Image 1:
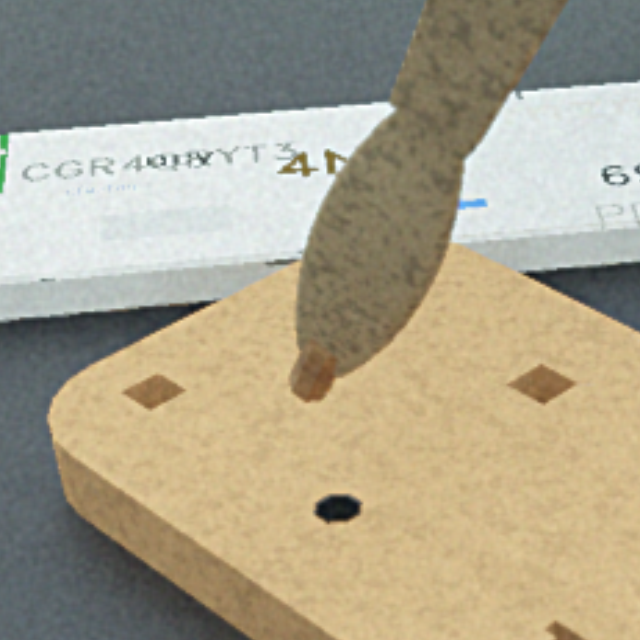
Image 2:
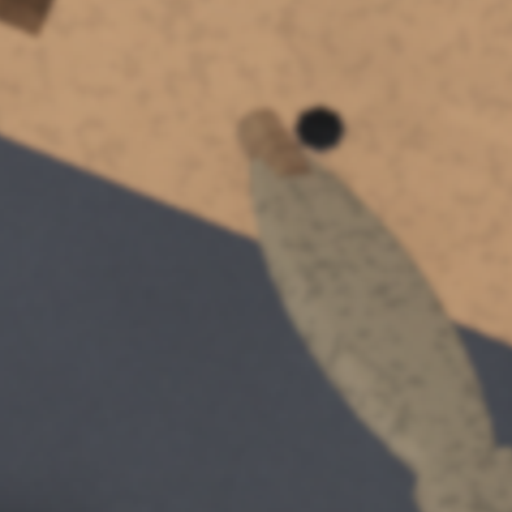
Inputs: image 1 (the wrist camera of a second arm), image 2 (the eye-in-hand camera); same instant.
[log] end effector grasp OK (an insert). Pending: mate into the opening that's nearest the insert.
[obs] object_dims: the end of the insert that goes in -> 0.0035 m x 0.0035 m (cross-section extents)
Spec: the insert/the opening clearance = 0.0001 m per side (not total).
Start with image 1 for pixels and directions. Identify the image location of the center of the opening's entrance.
(338, 508)

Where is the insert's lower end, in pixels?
(308, 385)

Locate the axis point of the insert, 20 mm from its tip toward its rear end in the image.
(369, 259)

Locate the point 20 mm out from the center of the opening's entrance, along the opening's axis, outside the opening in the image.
(320, 313)

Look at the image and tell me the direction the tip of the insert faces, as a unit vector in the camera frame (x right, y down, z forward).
[-0.31, 0.37, 0.87]

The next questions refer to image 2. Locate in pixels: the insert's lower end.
(256, 125)

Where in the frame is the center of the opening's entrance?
(319, 129)

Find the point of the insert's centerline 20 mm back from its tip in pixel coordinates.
(357, 293)

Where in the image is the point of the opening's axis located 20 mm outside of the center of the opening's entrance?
(294, 239)

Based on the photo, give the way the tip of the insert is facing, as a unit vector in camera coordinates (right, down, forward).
[-0.46, -0.50, 0.73]

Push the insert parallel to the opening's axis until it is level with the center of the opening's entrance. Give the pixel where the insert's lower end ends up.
(271, 80)

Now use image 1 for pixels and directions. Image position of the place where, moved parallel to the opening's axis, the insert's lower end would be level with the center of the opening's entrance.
(317, 471)

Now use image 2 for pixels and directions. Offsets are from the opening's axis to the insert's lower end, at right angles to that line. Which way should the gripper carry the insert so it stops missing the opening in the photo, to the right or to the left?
It should carry it to the right.

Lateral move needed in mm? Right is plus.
5 mm

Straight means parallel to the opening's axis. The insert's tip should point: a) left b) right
b

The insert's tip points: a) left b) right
a

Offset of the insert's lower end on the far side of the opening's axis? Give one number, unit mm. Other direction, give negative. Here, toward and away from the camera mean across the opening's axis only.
-3

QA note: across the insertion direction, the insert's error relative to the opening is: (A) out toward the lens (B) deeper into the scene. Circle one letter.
A

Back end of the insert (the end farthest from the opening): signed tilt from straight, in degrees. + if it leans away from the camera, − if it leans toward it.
9°

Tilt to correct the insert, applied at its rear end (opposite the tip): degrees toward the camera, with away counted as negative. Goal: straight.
9°
